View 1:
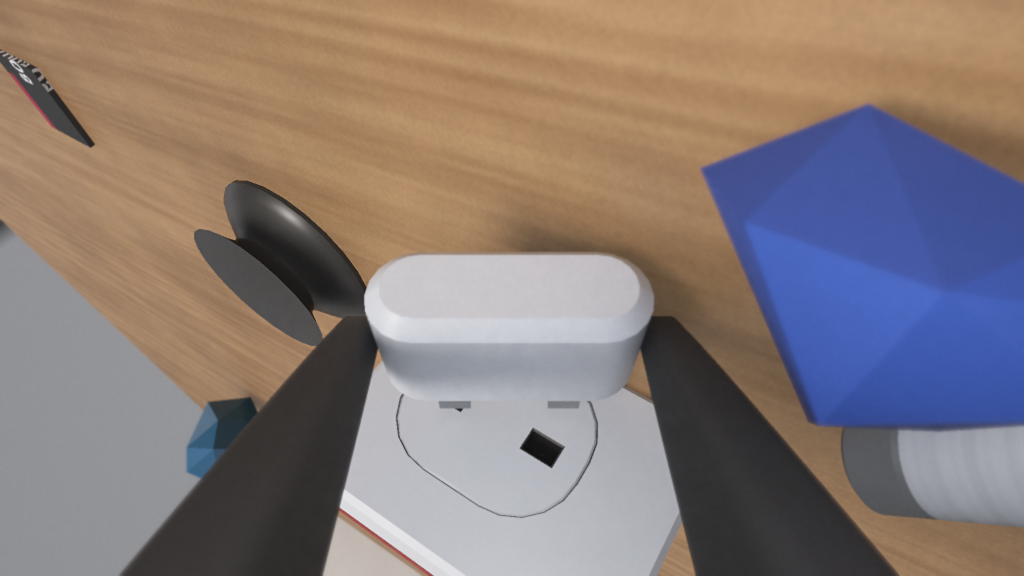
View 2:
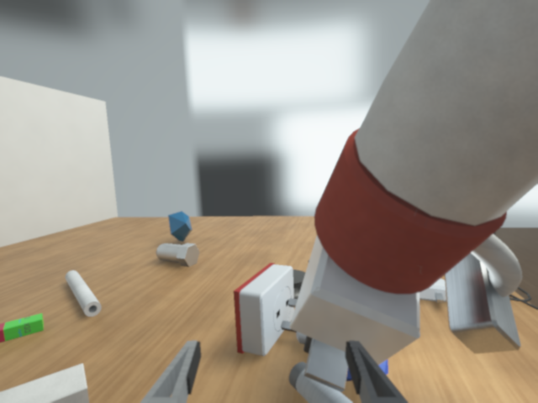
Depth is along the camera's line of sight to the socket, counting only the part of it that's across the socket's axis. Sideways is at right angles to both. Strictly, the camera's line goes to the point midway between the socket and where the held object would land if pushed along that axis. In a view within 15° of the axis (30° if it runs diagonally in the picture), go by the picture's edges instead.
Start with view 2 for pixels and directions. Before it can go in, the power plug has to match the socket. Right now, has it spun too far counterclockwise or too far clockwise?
counterclockwise

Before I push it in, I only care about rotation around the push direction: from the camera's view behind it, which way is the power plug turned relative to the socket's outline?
Counterclockwise

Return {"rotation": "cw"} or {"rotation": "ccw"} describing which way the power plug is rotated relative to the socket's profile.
{"rotation": "ccw"}

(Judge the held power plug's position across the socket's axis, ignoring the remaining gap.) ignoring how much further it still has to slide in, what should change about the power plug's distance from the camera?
make it closer

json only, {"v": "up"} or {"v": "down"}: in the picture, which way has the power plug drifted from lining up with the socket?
{"v": "down"}

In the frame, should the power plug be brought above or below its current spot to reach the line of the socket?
Above

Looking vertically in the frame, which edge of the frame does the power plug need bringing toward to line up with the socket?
The top edge
